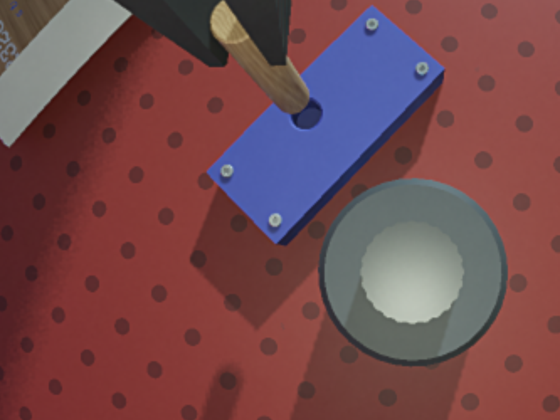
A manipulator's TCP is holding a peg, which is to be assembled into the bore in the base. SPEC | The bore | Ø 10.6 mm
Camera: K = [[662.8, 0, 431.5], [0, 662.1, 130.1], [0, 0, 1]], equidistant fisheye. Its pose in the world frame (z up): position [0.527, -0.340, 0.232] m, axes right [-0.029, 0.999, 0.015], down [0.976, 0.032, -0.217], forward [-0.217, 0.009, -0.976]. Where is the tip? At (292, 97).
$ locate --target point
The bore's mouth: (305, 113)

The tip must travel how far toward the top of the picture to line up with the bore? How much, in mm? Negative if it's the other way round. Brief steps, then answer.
Tip at (292, 97), bore at (305, 113)
Gap along the axis ≈ 32.0 mm
Pushed straight in, it lands at (310, 122)
Its miss has a component of 8.3 px toward the bottom of the picture
Scale that way ≈ 2.88 px/mm
Offset = 8.3 / 2.88 = 2.9 mm
Answer: 2.9
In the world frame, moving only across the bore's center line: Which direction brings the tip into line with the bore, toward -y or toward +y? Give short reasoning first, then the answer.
Move to the right ≈ -1.8 mm, along [-0.03, 1.00, 0.00]
Move toward the bottom of the picture ≈ -2.9 mm, along [1.00, 0.03, 0.00]
y: -1.8 × 1.0 + -2.9 × 0.03 = -1.9 mm
Answer: -y
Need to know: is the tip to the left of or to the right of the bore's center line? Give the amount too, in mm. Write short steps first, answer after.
Tip at (292, 97), bore at (305, 113)
Gap along the axis ≈ 32.0 mm
Pushed straight in, it lands at (310, 122)
Its miss has a component of 5.2 px to the right
Scale that way ≈ 2.9 px/mm
Offset = 5.2 / 2.9 = 1.8 mm
Answer: 1.8 mm right
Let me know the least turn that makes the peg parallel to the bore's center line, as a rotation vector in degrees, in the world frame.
[0, -1, 0]
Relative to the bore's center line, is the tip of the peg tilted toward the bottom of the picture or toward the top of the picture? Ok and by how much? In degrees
1° up
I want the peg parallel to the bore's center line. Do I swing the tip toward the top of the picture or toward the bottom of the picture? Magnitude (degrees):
1° down
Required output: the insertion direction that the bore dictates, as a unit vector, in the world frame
[0.00, 0.00, -1.00]
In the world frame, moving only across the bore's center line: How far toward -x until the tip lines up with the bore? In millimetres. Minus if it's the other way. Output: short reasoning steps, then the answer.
Move to the right ≈ -1.8 mm, along [-0.03, 1.00, 0.00]
Move toward the bottom of the picture ≈ -2.9 mm, along [1.00, 0.03, 0.00]
x: -1.8 × -0.03 + -2.9 × 1.0 = -2.8 mm
Answer: 2.8
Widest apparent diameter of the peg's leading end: 32 px
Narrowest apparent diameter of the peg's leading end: 30 px
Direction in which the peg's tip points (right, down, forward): [-0.01, 0.20, 0.98]
